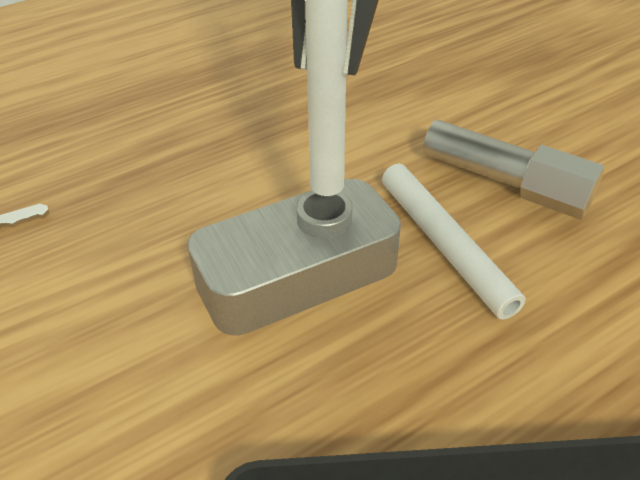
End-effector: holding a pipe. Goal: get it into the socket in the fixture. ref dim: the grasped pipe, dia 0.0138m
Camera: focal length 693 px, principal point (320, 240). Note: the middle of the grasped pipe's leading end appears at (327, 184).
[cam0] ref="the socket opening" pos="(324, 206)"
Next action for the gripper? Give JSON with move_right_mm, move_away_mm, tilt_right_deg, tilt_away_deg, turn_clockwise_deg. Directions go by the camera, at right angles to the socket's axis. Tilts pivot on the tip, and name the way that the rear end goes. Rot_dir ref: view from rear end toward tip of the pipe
{"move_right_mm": -1.2, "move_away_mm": -1.3, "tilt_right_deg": 0, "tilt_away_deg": 0, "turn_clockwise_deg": 0}
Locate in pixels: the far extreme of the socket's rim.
(324, 192)
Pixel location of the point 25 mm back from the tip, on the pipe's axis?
(326, 134)
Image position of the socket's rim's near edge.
(324, 220)
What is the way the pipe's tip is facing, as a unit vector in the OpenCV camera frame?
[0.01, 0.72, 0.70]
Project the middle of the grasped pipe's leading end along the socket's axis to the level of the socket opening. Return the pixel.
(327, 204)
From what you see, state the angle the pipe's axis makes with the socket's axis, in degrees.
0°
